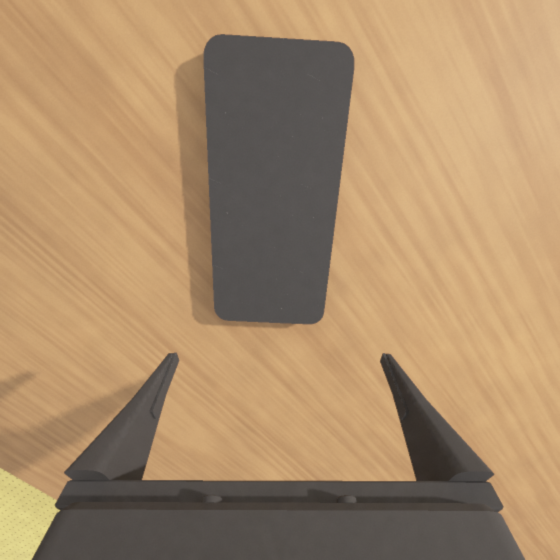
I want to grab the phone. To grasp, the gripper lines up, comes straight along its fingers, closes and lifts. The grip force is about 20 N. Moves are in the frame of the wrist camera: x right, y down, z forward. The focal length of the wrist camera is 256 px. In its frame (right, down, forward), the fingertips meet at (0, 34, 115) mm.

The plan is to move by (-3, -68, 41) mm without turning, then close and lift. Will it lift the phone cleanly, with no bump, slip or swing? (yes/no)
yes

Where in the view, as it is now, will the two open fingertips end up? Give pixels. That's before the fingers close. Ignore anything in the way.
(199, 225) and (348, 225)

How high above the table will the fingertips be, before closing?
5 mm
